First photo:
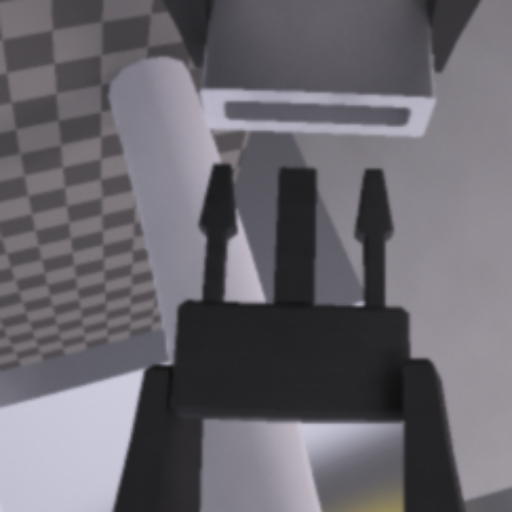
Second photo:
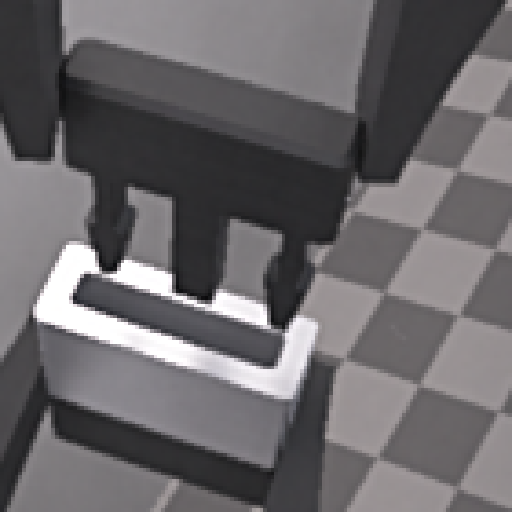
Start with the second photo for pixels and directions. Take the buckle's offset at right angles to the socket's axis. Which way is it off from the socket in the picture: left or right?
Right

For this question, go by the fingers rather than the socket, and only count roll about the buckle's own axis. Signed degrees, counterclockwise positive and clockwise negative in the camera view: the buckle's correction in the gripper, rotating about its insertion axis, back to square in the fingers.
16°

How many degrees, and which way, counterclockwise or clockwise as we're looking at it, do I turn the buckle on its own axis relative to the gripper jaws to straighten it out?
16 degrees counterclockwise

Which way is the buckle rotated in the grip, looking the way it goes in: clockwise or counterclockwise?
clockwise

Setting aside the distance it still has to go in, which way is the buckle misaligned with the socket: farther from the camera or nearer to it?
Nearer

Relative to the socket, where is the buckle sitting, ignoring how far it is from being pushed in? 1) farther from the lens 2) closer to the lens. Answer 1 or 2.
2
